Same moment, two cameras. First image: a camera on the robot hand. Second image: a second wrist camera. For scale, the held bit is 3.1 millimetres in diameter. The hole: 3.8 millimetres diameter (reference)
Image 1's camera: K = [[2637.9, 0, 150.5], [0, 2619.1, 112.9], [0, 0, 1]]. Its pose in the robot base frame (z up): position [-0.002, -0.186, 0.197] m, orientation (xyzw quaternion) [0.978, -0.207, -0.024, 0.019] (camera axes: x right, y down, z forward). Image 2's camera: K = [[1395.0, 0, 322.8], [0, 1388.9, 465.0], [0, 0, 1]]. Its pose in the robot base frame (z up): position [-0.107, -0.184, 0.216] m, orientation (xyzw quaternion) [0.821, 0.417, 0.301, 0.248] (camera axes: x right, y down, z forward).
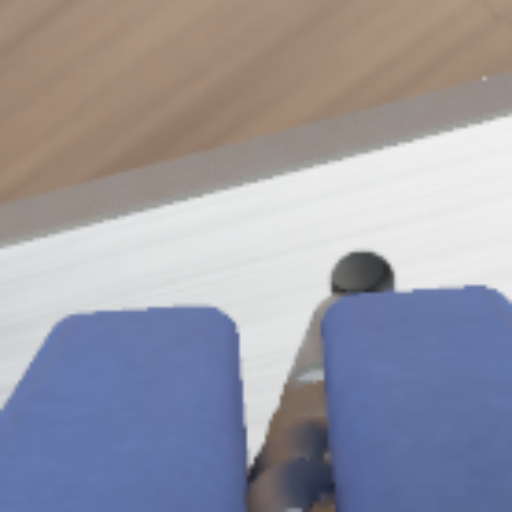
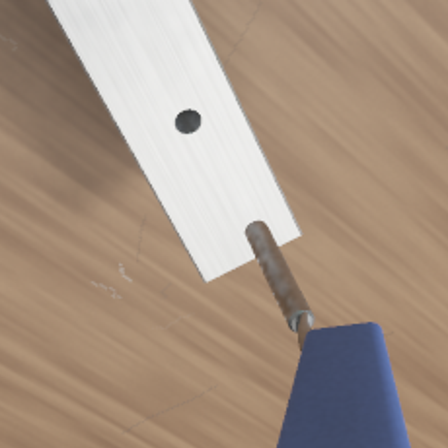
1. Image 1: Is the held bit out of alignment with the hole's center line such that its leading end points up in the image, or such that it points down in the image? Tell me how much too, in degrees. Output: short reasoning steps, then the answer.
Leading end at (343, 325)
30 mm back along its center line: (309, 438)
If it were straight, that would be at (371, 432)
The difference has a component of 6.6 px down in the image
At about 27.53 px/mm, that's 6.6 / 27.53 = 0.2 mm
Its rear end leans asin(0.2 / 30) = 0° that way
Answer: 0 degrees
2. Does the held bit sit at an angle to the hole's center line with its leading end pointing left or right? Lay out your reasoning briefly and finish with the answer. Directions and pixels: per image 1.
Leading end at (343, 325)
30 mm back along its center line: (309, 438)
If it were straight, that would be at (371, 432)
The difference has a component of 62.0 px left
At about 27.98 px/mm, that's 62.0 / 27.98 = 2.2 mm
Its rear end leans asin(2.2 / 30) = 4° that way, so its leading end points right
Answer: Right
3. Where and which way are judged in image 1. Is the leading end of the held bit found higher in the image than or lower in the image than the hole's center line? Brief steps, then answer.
Leading end at (343, 325), hole at (362, 283)
Gap along the axis ≈ 32.9 mm
Pushed straight in, it lands at (325, 254)
Its miss has a component of 28.3 px up in the image
Scale that way ≈ 16.6 px/mm
Offset = 28.3 / 16.6 = 1.7 mm
Answer: Higher
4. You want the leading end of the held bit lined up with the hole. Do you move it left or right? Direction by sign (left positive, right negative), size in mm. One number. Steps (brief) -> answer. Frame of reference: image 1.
Leading end at (343, 325), hole at (362, 283)
Gap along the axis ≈ 32.9 mm
Pushed straight in, it lands at (325, 254)
Its miss has a component of 37.7 px left
Scale that way ≈ 16.82 px/mm
Offset = 37.7 / 16.82 = 2.2 mm
Answer: -2.2
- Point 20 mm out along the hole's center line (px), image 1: (378, 326)
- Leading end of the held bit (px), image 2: (256, 230)
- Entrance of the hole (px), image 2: (188, 121)
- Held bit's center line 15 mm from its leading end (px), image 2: (286, 291)
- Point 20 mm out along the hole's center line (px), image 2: (221, 194)
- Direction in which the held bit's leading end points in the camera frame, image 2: [-0.27, -0.61, 0.75]
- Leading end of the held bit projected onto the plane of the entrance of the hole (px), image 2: (197, 105)
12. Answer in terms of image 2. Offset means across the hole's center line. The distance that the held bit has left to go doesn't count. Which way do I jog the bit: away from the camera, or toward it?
away
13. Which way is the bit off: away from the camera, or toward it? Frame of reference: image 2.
toward
